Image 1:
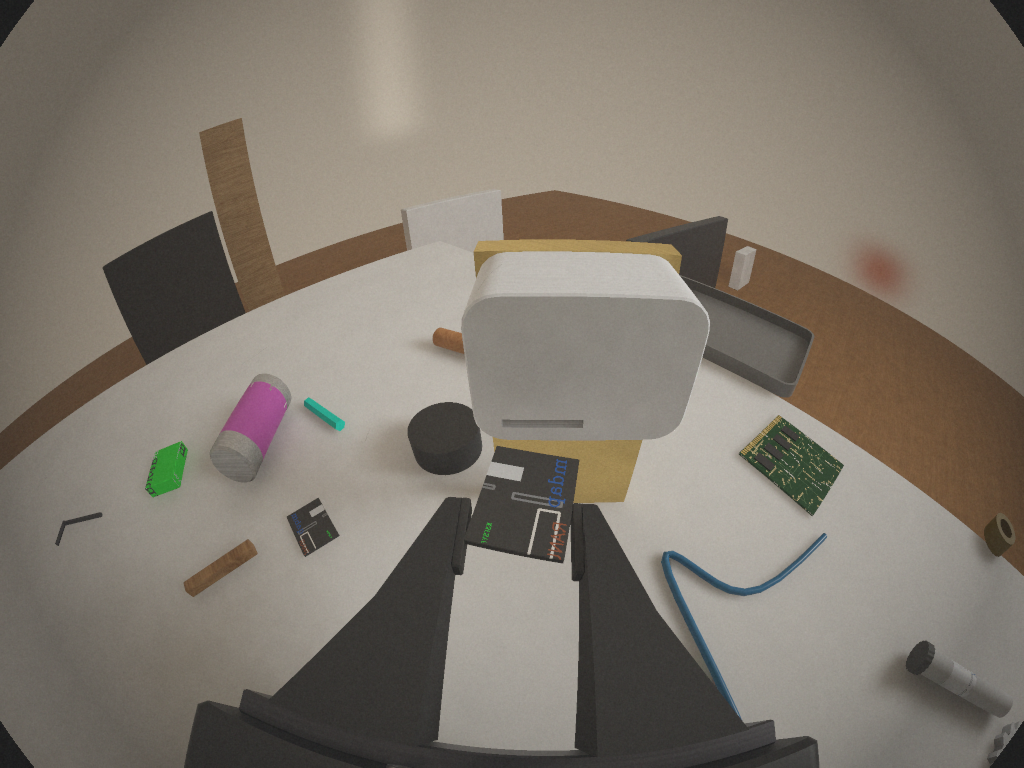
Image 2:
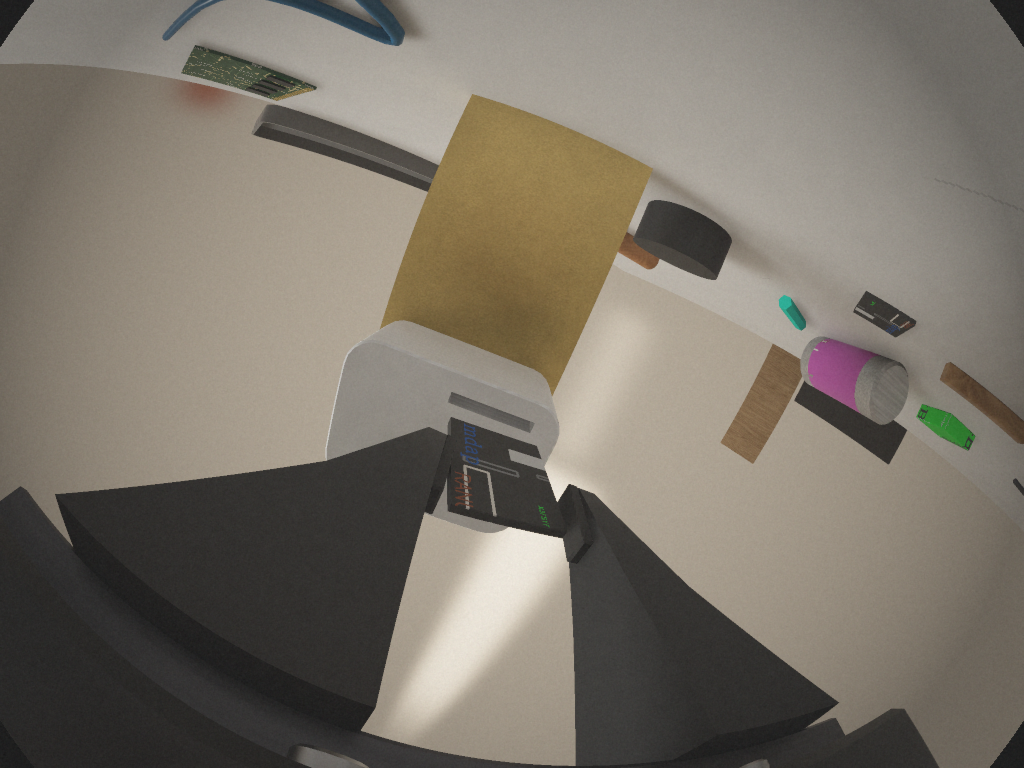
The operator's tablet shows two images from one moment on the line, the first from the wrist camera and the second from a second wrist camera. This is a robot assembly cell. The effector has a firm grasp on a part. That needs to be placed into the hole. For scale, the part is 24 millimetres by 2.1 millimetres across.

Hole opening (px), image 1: x=542, y=424
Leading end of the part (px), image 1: x=537, y=454
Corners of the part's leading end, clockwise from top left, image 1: x=496, y=445, x=579, y=459, x=578, y=463, x=497, y=450
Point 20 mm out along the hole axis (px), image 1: x=542, y=475
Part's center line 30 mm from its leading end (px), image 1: x=514, y=545
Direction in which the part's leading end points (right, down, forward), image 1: [0.22, -0.60, 0.77]
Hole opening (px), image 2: x=491, y=412
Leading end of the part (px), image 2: x=493, y=434
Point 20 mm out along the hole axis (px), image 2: x=487, y=446
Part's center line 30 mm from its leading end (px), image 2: x=509, y=516
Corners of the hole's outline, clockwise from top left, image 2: x=451, y=391, x=535, y=423, x=530, y=433, x=447, y=402
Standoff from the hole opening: 13 mm
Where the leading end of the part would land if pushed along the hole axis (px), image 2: x=495, y=414
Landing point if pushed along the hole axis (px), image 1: x=538, y=423
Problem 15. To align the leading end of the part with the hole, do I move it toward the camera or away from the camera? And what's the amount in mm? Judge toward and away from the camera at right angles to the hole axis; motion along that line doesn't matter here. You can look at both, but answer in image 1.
0 mm
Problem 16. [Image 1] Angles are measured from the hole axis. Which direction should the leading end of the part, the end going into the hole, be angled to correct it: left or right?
left
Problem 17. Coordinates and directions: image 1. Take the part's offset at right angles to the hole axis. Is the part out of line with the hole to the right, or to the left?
left
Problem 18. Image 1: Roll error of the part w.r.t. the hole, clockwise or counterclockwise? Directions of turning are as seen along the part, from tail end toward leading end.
Clockwise
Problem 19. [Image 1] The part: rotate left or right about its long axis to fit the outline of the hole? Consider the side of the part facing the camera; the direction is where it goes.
Left
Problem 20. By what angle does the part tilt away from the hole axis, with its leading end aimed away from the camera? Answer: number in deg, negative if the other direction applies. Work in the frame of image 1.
1
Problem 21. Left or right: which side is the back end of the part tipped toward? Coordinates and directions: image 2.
Right
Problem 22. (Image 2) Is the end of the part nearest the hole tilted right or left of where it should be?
left
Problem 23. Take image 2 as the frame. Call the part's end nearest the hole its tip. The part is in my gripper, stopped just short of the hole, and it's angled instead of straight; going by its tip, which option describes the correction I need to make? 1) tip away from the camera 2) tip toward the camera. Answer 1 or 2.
1
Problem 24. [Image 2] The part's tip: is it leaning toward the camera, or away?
toward
